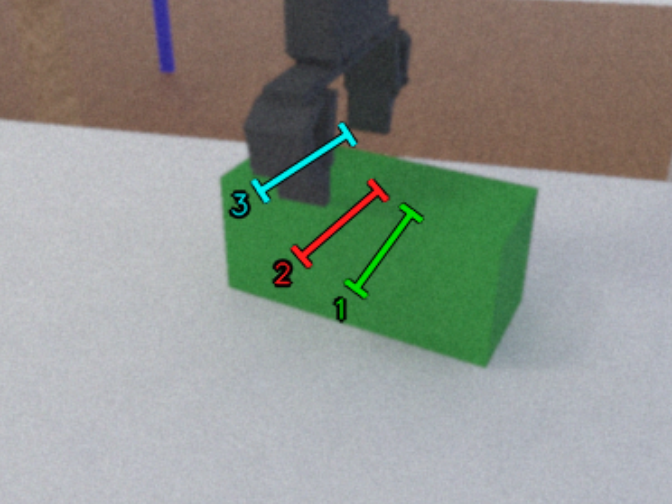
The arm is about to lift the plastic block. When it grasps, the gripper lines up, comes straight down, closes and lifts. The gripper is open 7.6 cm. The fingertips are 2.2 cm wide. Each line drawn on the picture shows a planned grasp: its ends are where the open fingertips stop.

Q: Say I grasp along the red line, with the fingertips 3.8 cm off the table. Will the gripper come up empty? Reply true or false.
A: false
